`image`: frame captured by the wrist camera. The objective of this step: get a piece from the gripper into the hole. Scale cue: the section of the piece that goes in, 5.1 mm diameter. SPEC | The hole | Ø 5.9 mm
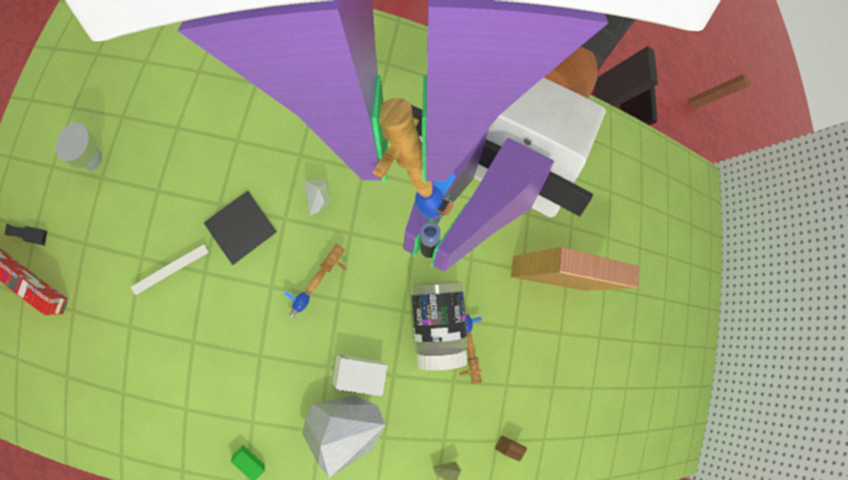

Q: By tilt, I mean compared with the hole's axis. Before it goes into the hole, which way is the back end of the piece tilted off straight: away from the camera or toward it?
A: The back end is tilted 2° toward the camera.
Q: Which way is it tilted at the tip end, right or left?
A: right
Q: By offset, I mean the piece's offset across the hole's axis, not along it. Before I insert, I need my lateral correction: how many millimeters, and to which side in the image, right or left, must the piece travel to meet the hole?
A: 2.3 mm, left
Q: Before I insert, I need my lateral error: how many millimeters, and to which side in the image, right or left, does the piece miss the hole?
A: 2.3 mm, right
